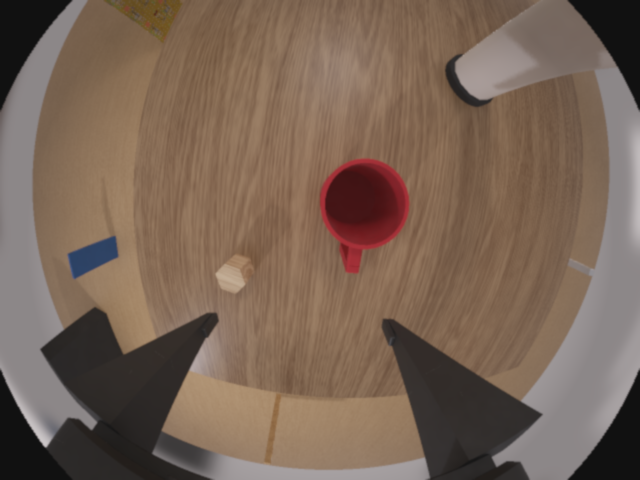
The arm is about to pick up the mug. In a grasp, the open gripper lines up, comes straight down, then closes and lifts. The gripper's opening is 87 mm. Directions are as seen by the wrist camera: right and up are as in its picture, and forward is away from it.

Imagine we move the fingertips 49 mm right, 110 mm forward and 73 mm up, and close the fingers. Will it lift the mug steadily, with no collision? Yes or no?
Yes

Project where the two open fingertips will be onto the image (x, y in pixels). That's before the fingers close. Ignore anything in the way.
(313, 208) and (397, 211)

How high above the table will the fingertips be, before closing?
58 mm
